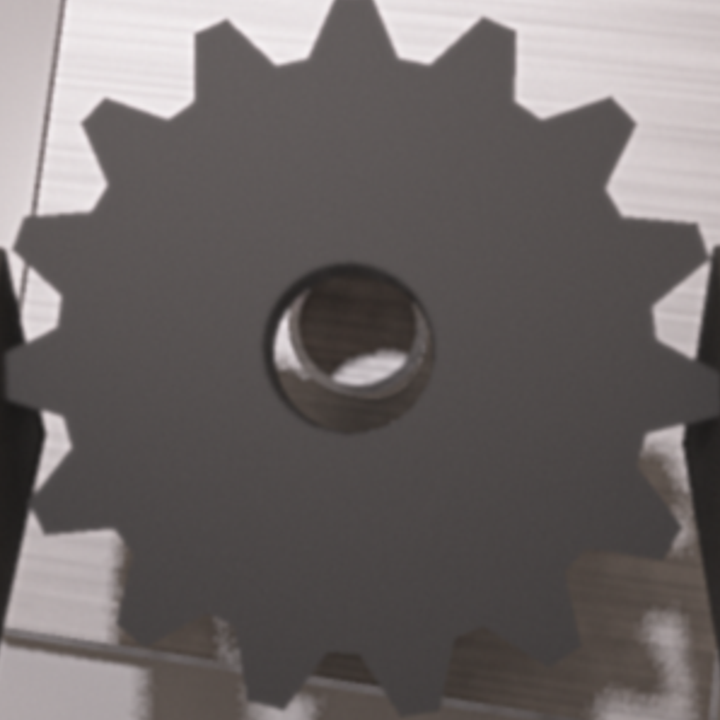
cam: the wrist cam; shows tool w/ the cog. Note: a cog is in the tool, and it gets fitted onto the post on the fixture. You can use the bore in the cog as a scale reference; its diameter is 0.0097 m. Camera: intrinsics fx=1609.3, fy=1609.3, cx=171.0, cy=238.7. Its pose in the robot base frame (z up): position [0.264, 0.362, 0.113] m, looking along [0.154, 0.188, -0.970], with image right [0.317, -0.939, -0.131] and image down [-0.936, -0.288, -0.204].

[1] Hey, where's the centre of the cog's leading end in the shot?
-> (353, 353)

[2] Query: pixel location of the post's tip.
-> (357, 324)

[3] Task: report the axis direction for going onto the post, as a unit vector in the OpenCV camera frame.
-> [0.15, 0.10, 0.98]

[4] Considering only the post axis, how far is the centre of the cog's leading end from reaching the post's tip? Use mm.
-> Can't tell exactly when looking along the axis: about 4 to 16 mm. A look from the side would settle it.

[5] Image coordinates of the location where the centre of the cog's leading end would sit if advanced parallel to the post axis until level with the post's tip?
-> (357, 357)

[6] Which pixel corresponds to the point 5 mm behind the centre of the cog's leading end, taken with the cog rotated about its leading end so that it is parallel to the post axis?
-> (350, 350)

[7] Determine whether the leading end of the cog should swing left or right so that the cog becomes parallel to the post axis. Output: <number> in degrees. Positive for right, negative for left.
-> 0.0

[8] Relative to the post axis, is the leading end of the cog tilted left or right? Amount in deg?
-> 0.0°

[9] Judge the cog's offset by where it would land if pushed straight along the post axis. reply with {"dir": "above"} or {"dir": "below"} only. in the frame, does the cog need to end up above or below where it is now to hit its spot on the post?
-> {"dir": "above"}

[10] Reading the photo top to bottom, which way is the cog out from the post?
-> Toward the bottom

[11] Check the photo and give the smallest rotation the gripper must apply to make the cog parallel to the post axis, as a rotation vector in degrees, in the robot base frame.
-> [0, 0, 0]

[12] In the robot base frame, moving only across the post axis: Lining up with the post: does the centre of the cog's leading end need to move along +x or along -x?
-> +x

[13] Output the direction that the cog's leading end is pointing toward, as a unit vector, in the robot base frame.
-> [0.10, 0.02, -0.99]

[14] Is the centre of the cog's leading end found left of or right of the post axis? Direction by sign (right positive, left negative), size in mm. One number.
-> 0.0

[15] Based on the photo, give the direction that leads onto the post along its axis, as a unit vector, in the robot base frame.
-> [0.10, 0.02, -0.99]
